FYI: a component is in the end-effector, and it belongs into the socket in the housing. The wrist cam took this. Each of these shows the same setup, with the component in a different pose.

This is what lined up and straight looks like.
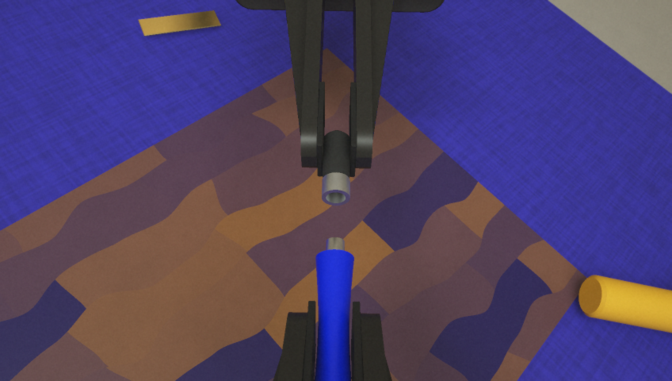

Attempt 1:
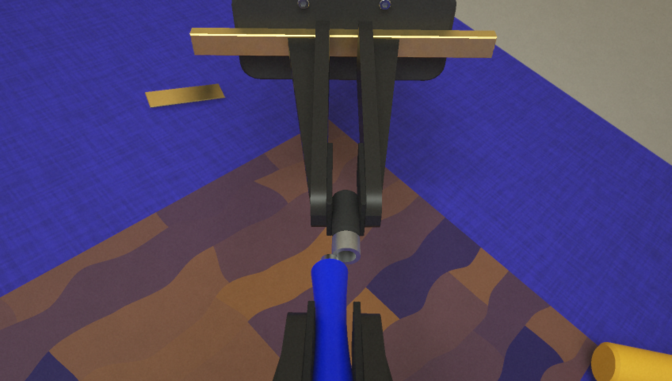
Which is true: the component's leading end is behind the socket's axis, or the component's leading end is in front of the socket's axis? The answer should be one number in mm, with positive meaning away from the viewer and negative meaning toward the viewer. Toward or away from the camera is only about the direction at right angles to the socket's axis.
+1.1
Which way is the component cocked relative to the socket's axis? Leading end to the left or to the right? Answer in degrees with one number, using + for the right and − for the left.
-1.9
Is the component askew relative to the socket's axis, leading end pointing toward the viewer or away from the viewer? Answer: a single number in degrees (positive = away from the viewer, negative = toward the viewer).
+14.6
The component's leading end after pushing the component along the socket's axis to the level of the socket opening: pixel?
(329, 258)
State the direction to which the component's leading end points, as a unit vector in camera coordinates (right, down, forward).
[-0.03, -0.54, 0.84]

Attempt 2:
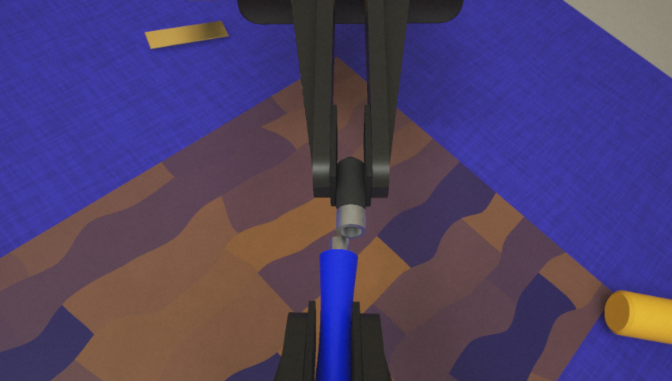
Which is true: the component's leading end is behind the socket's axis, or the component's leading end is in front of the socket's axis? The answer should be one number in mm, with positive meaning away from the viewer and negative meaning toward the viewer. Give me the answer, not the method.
+2.5
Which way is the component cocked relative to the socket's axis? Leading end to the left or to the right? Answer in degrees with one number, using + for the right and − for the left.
+1.7
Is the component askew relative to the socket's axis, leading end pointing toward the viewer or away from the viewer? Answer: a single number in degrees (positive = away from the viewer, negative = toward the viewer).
-2.4
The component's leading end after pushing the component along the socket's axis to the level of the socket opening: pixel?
(339, 236)
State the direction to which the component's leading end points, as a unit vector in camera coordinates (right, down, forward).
[0.04, -0.85, 0.53]

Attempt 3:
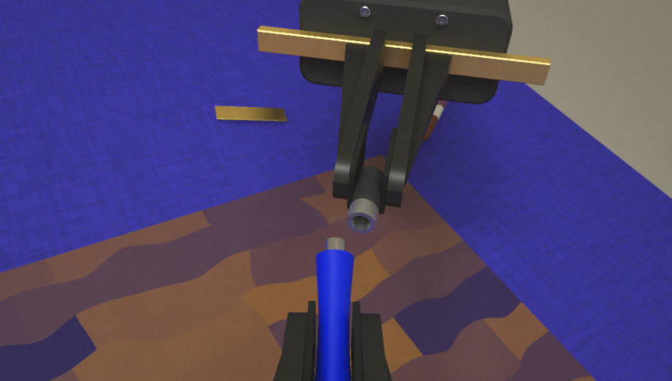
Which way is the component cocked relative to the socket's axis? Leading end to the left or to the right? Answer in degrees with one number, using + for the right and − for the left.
-12.0
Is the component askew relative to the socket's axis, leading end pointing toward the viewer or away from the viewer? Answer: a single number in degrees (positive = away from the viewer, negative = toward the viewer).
-14.5
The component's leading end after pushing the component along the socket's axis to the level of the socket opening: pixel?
(341, 219)
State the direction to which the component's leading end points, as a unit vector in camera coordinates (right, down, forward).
[0.01, -0.82, 0.57]

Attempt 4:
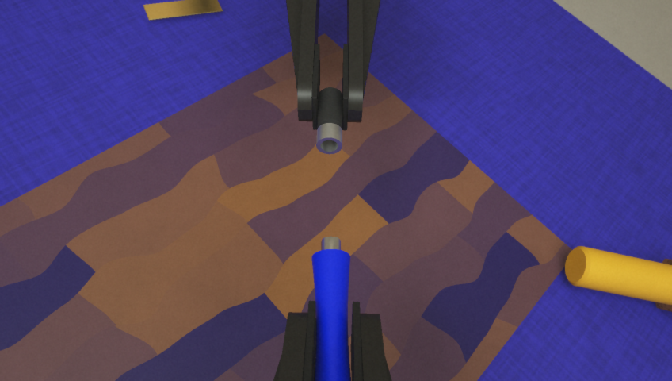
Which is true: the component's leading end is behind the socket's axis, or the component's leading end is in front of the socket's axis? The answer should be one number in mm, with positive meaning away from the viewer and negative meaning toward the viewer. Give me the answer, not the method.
-3.7
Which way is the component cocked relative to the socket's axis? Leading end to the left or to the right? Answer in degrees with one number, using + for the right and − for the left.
-1.7
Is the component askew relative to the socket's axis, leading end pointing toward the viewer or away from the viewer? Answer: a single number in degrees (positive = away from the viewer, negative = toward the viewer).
-1.8
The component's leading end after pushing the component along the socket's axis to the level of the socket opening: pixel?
(333, 138)
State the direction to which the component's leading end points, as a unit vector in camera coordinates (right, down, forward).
[-0.02, -0.84, 0.54]

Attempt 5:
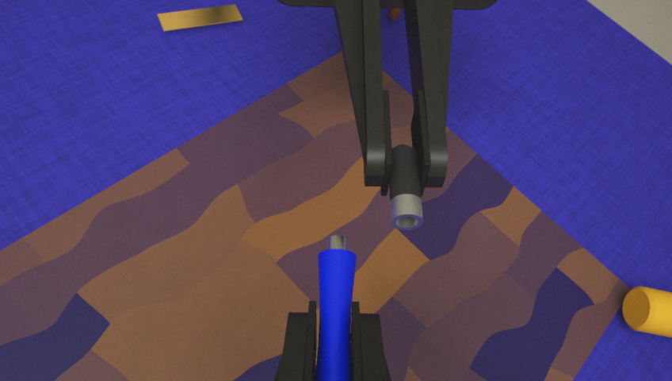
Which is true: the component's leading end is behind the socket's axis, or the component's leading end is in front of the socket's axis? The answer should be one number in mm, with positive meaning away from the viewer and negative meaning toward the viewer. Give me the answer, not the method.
+7.1
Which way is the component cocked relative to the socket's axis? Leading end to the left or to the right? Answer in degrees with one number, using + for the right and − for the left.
+1.1
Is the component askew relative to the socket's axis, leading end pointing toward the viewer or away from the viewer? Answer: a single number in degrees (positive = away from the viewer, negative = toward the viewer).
-3.1
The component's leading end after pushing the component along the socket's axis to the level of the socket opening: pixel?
(337, 236)
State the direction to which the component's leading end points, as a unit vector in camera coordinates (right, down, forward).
[0.03, -0.86, 0.51]

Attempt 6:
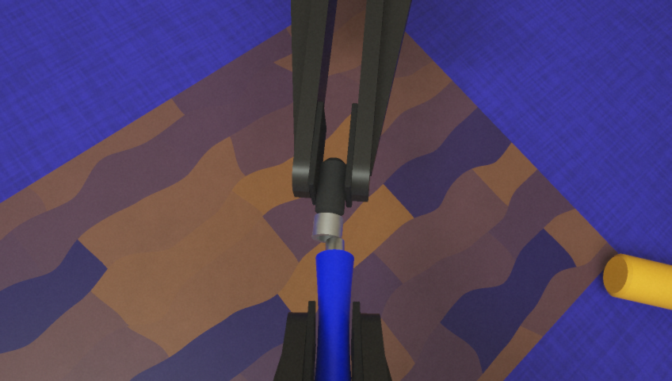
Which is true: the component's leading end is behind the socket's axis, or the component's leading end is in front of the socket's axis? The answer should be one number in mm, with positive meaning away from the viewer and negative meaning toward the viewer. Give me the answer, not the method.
-0.2
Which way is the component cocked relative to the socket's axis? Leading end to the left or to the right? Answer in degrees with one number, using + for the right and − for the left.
-3.9
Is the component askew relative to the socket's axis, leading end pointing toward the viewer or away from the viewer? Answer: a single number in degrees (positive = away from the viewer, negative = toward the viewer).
+11.8
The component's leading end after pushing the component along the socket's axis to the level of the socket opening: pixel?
(335, 239)
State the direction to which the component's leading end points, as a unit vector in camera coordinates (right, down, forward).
[0.01, -0.82, 0.57]

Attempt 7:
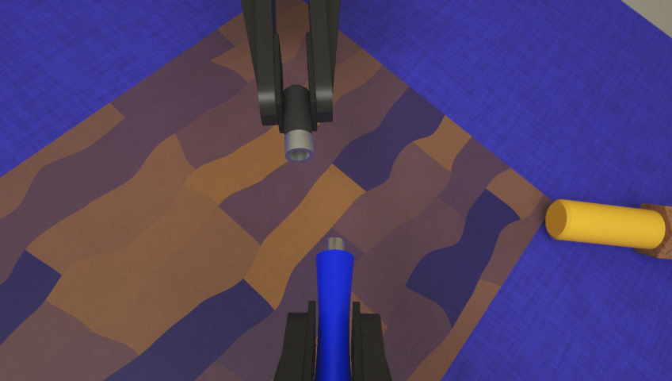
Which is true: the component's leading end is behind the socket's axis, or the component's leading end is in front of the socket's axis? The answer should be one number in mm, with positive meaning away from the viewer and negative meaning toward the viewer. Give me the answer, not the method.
+5.2
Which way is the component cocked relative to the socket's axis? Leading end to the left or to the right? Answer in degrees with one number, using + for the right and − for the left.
+5.2
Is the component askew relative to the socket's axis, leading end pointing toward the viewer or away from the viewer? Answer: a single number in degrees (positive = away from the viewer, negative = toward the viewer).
+7.4
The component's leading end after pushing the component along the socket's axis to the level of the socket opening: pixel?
(328, 162)
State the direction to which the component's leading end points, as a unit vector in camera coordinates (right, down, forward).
[0.01, -0.82, 0.57]
